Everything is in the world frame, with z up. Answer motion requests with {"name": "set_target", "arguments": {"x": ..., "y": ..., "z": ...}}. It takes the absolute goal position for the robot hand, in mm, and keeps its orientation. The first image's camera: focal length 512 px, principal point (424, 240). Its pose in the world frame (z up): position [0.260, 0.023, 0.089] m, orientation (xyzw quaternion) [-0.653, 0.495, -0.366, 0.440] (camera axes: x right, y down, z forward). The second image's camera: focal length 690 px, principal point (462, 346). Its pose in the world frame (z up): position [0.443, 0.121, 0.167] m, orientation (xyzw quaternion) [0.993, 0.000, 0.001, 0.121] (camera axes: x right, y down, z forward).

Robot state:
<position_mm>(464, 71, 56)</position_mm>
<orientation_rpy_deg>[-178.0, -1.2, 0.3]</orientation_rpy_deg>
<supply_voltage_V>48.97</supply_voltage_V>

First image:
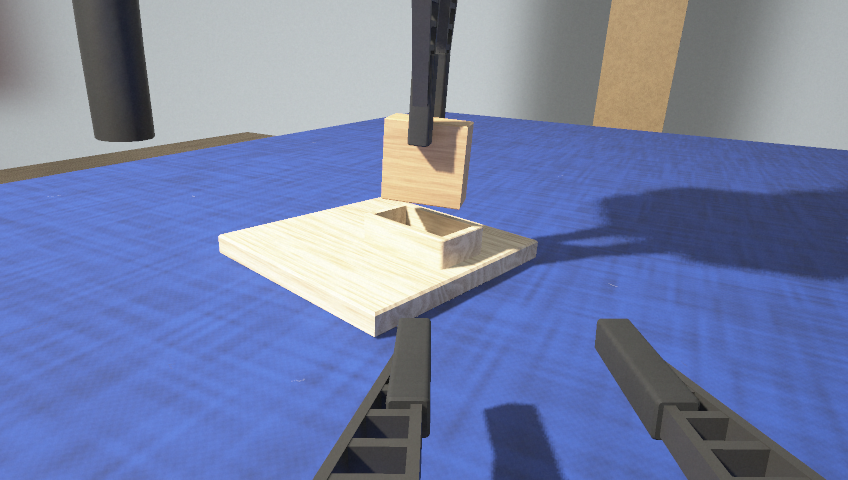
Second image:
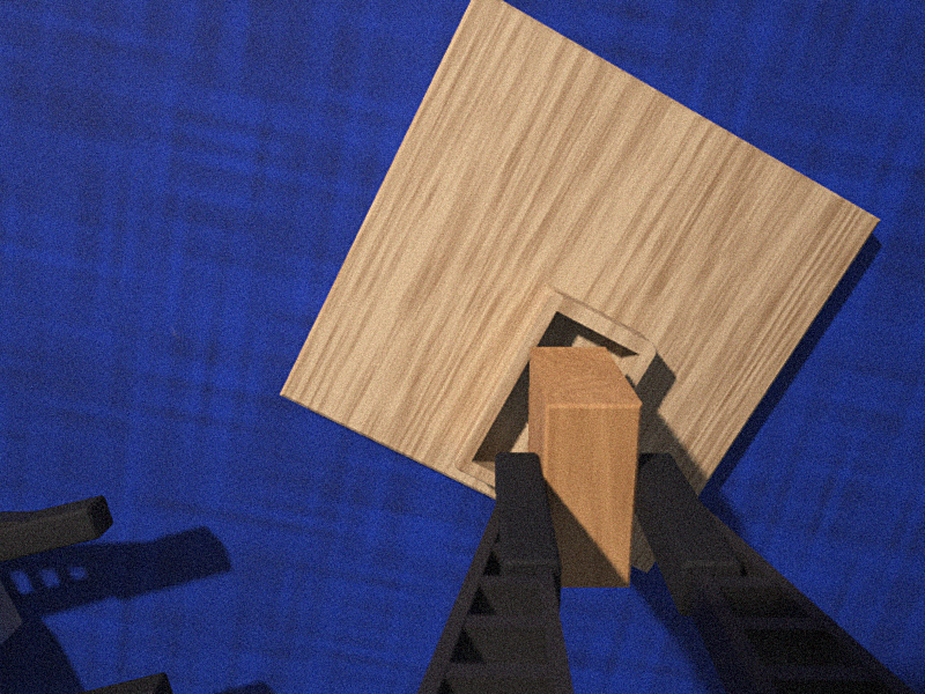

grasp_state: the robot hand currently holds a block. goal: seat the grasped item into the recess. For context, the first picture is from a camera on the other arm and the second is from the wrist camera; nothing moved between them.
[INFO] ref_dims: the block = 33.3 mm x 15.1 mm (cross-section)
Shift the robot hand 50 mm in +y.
{"name": "set_target", "arguments": {"x": 464, "y": 121, "z": 56}}

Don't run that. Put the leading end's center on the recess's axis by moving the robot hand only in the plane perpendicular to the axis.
{"name": "set_target", "arguments": {"x": 463, "y": 71, "z": 56}}
